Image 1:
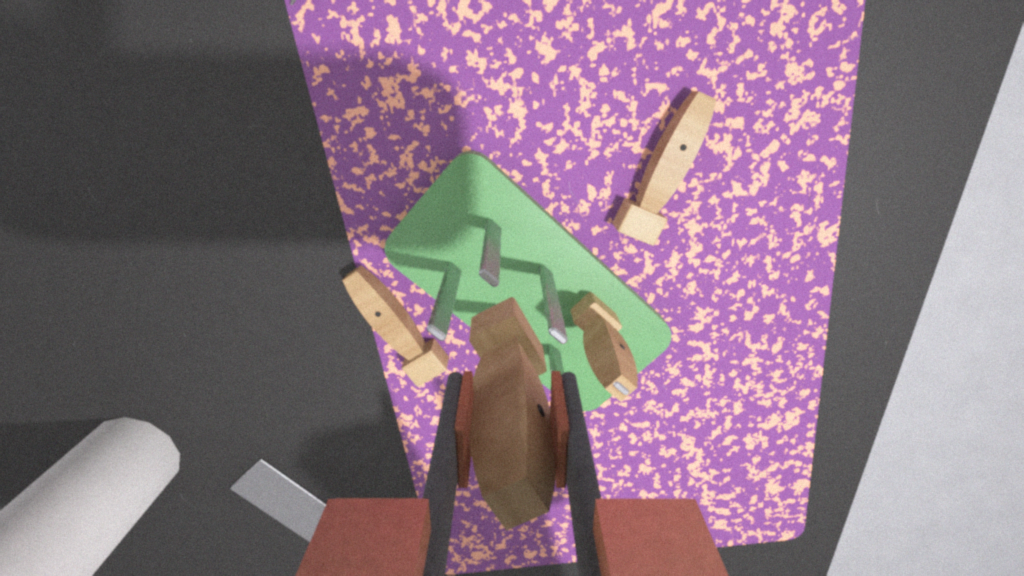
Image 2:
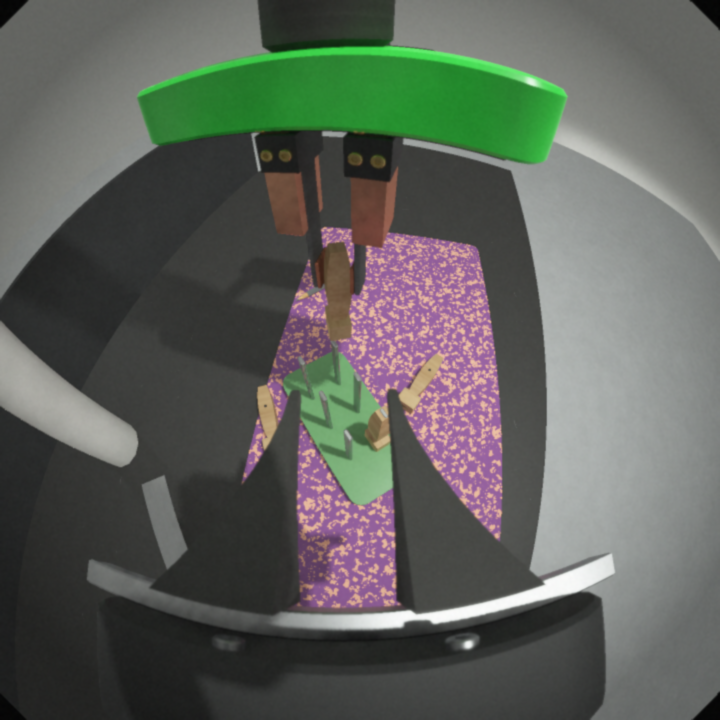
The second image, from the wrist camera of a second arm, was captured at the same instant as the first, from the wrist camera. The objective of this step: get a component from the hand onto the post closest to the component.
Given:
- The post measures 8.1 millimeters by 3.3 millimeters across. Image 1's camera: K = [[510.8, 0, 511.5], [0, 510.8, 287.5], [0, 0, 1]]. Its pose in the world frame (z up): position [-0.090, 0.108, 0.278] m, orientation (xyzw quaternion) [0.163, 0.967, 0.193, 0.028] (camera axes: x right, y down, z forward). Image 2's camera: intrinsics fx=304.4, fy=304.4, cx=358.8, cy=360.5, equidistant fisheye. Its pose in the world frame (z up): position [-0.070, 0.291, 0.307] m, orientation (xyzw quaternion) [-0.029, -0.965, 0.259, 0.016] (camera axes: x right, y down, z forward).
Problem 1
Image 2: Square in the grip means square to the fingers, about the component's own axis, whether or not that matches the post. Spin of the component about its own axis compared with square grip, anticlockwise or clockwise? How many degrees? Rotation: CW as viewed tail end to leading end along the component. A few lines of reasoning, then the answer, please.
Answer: Across its leading end, its midline runs from (327, 330) to (348, 326)
Square in the fingers, that would run from (328, 325) to (348, 330)
So it's rolled about 28° anticlockwise
Answer: 28° anticlockwise
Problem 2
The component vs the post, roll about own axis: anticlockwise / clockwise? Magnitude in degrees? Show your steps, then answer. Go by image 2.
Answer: Across its leading end, its midline runs from (327, 330) to (348, 326)
Matched to the post, that would run from (328, 332) to (347, 324)
So it's rolled about 19° clockwise
Answer: 19° clockwise
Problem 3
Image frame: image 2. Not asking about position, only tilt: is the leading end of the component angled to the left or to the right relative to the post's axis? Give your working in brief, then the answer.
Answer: Leading end at (338, 328)
50 mm back along its center line: (337, 270)
If it were straight, that would be at (334, 272)
The difference has a component of 3.0 px to the right
At about 1.91 px/mm, that's 3.0 / 1.91 = 1.6 mm
Its tail end leans asin(1.6 / 50) = 2° that way, so its leading end points to the left
Answer: Left
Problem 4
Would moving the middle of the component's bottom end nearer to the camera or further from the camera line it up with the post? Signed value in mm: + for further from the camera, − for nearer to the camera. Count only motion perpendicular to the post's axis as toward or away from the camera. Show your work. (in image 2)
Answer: Image 2: leading end at (338, 328), post at (334, 342)
Image 1: leading end at (507, 332), post at (489, 278)
Let g be the gap along the axis, d the offset away from image 2's camera, and s the offset to the right in image 2
s ≈ 3.6 mm
In image 2 it looks 9.1 mm out along the axis: 0.56 g + 0.83 d - 0.01 s = 9.1
In image 1 it looks 15.0 mm out along the axis: 0.37 g - 0.83 d - 0.43 s = 15.0
Solving: g = 27.6 mm, d = -7.6 mm
Answer: 7.6
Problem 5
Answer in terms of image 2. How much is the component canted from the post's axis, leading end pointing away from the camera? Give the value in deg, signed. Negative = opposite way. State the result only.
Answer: -1
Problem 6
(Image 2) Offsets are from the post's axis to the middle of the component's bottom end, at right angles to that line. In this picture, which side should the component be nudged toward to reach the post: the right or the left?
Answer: It should be nudged toward the left.
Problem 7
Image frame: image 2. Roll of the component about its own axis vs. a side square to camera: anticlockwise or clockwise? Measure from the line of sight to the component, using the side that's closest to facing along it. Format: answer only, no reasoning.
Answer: Anticlockwise
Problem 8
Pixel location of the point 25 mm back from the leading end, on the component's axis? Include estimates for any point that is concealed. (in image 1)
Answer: (509, 377)
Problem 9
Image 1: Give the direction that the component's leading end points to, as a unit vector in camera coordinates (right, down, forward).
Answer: [-0.03, -0.36, 0.93]
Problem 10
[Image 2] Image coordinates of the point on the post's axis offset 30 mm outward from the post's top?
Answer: (331, 317)
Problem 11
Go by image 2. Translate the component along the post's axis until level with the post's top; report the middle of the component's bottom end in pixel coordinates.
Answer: (339, 350)
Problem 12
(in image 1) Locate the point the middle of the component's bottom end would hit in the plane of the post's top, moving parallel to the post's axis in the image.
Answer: (507, 294)
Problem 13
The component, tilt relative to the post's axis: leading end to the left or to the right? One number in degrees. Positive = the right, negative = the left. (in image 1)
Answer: -1
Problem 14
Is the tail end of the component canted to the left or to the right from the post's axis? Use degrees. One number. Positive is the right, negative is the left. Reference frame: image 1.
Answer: 1
